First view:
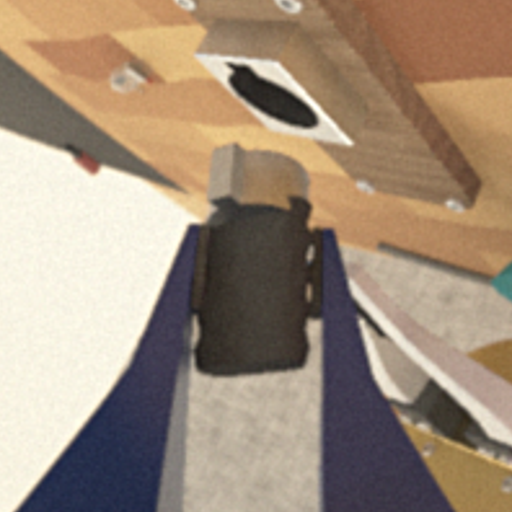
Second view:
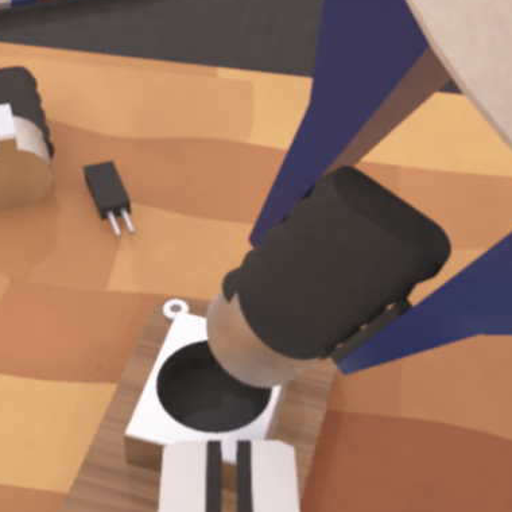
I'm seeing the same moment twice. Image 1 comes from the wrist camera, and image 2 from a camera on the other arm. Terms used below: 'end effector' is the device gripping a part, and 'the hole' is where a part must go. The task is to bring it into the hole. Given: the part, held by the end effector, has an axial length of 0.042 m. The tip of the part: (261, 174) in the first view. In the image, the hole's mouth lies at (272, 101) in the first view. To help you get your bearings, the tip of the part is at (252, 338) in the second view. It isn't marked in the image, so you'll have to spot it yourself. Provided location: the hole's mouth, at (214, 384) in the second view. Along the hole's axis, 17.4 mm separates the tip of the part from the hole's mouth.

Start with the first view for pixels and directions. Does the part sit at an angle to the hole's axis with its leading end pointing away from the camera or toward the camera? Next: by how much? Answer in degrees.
away, 21°

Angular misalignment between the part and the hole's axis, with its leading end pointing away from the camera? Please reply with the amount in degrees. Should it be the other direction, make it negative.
21

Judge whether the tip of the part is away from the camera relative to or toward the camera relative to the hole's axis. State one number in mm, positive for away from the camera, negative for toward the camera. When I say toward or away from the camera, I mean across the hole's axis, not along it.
-4.8

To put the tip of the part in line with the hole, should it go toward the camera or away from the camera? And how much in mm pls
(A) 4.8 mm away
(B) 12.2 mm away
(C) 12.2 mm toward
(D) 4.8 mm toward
A

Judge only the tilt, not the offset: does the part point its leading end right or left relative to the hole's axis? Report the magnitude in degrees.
left, 20°

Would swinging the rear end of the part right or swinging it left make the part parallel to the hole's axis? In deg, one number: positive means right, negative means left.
-20
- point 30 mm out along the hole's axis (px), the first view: (209, 217)
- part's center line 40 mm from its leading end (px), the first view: (249, 357)
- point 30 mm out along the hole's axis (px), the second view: (217, 281)
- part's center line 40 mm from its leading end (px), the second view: (384, 222)
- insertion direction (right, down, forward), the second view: [-0.03, 0.65, 0.76]
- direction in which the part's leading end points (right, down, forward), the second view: [-0.48, 0.45, 0.75]
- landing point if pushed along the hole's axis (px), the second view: (247, 395)
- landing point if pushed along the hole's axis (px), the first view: (297, 106)
